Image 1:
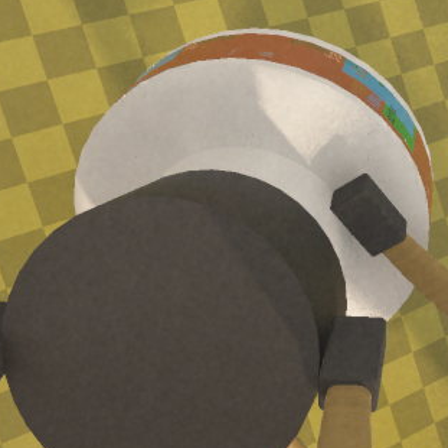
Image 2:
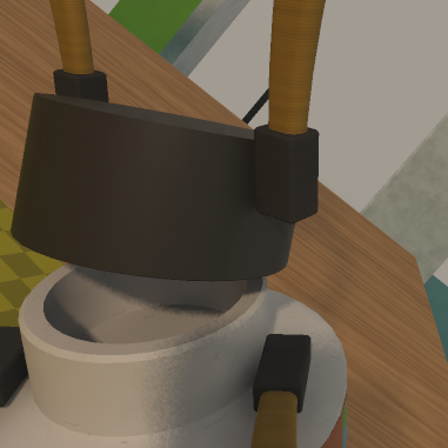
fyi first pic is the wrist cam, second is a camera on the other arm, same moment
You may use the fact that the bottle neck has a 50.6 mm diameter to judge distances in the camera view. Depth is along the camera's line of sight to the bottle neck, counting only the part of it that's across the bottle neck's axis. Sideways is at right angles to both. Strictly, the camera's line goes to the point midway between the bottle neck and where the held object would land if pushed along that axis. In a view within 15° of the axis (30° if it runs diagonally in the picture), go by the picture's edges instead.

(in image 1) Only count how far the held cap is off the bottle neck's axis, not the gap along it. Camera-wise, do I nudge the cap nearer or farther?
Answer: farther

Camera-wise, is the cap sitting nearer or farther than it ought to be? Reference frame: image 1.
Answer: nearer

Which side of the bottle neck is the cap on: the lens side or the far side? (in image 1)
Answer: the lens side

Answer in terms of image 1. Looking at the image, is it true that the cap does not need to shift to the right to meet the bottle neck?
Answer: No

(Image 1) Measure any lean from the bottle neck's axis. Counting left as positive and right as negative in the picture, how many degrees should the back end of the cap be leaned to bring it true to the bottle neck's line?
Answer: -10°

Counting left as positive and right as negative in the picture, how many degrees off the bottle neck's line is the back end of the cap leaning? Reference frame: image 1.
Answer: 10°

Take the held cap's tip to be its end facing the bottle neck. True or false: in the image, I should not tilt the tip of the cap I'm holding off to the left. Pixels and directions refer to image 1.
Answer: False

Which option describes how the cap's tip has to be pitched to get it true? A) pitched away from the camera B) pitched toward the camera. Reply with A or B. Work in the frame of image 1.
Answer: B
